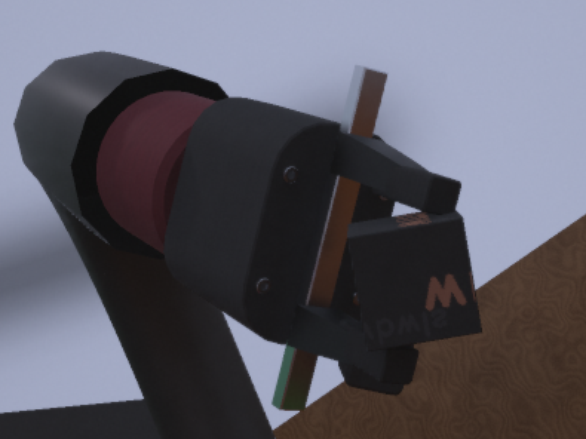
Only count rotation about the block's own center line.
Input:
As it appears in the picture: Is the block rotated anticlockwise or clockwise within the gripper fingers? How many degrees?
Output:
24° anticlockwise

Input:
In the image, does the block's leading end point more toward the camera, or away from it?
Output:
toward

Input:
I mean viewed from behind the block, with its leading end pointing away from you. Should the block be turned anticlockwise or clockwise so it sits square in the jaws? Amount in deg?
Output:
24° anticlockwise

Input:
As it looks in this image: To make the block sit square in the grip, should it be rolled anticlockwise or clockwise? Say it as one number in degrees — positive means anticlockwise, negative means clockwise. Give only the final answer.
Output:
-24
